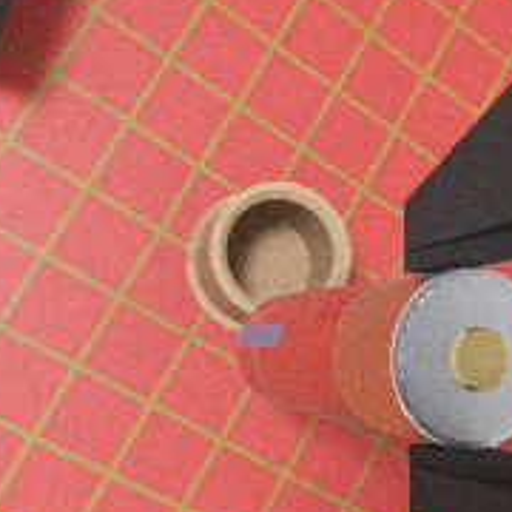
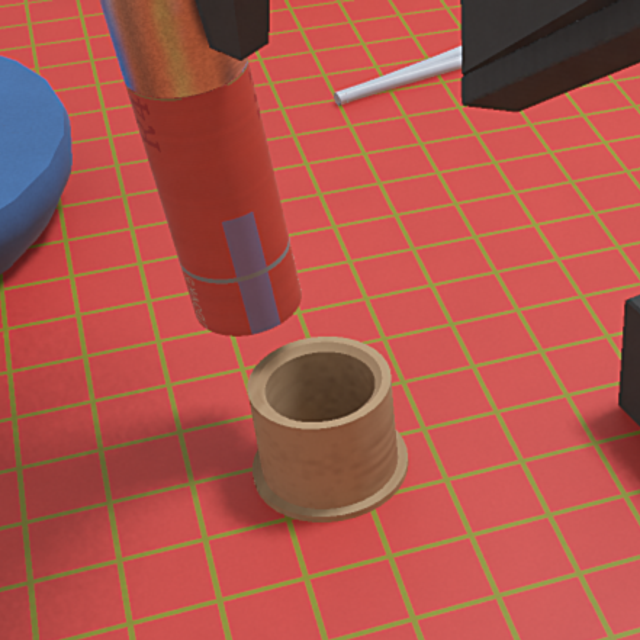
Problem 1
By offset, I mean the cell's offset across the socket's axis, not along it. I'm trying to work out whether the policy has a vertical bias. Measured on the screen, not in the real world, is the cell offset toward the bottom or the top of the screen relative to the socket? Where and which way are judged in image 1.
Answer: Bottom
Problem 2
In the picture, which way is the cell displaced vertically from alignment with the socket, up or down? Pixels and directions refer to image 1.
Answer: Down
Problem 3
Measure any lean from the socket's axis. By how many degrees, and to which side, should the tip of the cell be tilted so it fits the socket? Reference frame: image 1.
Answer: 4° to the right
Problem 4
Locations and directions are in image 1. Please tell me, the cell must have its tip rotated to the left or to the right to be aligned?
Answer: To the right.
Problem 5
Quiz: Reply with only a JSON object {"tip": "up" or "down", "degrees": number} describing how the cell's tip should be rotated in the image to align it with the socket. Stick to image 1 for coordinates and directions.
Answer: {"tip": "down", "degrees": 2}
